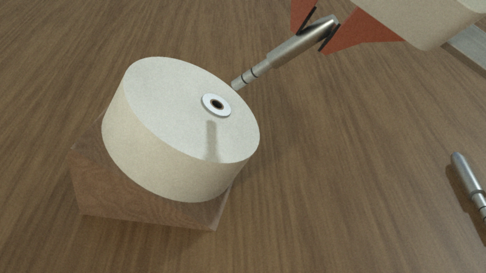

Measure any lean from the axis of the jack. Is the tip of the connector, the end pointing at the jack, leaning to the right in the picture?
No

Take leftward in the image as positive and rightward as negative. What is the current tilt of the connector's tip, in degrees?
20°

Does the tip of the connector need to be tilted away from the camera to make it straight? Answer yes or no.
no

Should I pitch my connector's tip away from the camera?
No.

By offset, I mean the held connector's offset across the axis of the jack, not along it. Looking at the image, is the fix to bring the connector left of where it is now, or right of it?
The fix is to bring it left.

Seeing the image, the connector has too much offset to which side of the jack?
The right

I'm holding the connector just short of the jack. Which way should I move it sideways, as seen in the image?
Left.
